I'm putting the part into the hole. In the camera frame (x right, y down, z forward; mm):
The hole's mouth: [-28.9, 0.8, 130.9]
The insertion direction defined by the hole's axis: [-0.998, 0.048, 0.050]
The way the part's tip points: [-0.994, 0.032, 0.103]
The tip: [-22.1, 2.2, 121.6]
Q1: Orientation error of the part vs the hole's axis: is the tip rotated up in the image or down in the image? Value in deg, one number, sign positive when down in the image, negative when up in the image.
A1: -0.9

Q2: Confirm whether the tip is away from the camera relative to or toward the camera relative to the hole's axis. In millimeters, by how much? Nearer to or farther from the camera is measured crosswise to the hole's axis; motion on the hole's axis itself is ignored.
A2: Toward, 9 mm

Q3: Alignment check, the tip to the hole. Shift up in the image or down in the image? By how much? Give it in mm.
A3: Up, 2 mm

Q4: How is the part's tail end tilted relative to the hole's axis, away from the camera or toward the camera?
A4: Toward
